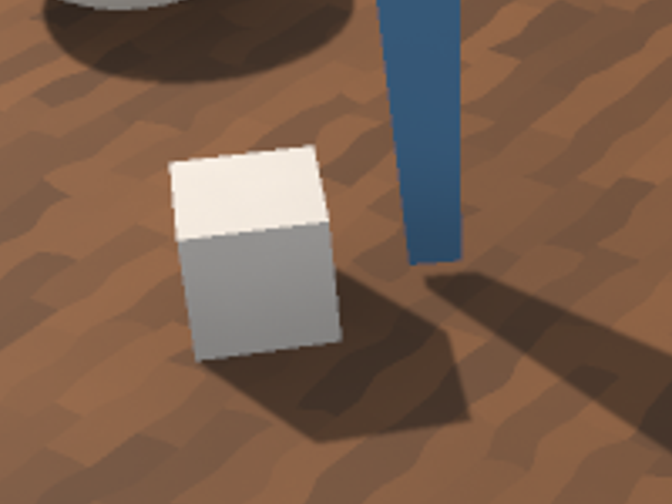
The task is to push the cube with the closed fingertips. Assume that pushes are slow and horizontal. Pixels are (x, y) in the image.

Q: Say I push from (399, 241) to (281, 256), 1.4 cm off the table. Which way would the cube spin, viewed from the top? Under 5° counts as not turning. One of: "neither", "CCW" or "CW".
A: neither
